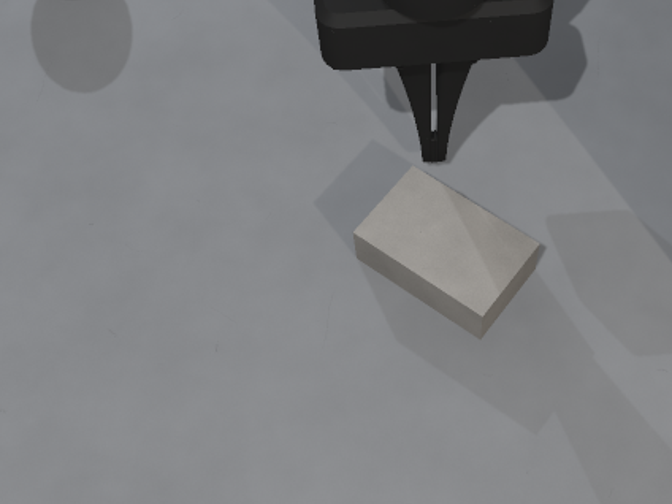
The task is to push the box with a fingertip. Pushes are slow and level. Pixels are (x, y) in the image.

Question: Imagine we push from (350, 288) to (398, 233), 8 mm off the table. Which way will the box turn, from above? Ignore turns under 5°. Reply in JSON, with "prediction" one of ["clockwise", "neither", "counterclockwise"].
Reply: {"prediction": "clockwise"}
